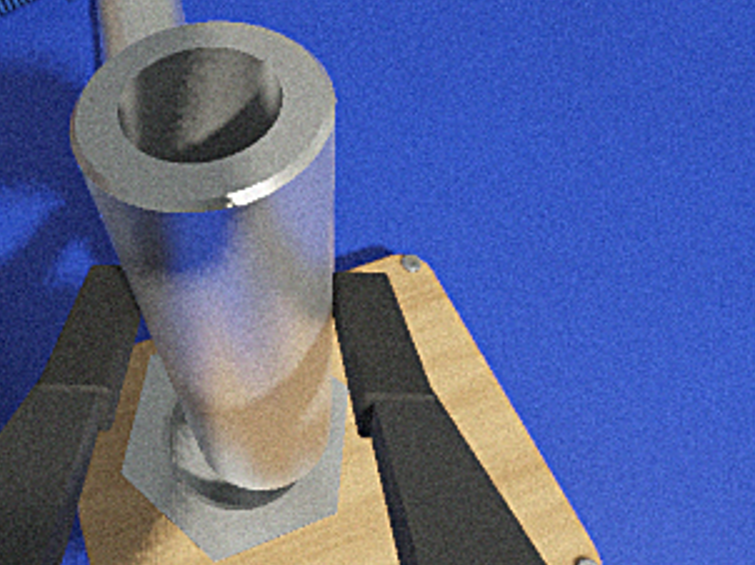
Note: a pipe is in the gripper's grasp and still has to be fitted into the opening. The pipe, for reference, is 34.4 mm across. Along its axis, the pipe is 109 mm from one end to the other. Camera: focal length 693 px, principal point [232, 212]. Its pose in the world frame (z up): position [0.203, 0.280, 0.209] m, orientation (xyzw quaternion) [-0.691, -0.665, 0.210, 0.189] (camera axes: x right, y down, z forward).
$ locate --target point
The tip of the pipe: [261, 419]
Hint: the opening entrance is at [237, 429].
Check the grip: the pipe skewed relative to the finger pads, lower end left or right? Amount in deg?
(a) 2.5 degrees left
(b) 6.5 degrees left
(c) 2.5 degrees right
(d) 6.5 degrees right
d

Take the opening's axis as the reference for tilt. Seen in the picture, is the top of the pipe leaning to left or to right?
left

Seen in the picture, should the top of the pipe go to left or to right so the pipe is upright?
right

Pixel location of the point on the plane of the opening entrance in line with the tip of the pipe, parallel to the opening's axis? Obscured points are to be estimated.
[262, 435]

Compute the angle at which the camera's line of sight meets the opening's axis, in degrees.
15.4

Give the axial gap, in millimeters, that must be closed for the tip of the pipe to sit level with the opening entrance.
15.5 mm

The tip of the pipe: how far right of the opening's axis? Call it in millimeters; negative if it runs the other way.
6.4

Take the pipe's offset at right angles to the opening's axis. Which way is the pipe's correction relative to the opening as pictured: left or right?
Left

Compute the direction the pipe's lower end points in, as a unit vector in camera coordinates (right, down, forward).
[0.11, 0.61, 0.79]

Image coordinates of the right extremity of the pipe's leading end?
[330, 413]

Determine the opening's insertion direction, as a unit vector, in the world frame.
[0.00, 0.00, -1.00]

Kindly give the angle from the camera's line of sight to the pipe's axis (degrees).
21.3

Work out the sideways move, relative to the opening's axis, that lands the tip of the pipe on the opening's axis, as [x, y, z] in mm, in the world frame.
[-2.0, -6.5, 0.0]

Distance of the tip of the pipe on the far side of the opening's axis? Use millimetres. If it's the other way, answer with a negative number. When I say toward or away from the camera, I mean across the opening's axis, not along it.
-2.1

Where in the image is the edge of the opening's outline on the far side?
[234, 362]

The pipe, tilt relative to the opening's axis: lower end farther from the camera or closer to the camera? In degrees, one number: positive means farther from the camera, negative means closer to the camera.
-5.2

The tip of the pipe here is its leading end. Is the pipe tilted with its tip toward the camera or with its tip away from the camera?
It's tilted 5.2° with its tip toward the camera.

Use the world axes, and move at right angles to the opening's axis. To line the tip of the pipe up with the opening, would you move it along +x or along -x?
-x

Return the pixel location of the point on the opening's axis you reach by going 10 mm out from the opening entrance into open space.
[236, 418]

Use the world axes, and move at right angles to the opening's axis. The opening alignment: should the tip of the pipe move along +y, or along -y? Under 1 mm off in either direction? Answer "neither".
-y

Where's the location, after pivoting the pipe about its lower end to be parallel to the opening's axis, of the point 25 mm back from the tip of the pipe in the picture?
[261, 386]

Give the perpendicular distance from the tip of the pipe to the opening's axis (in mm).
6.8
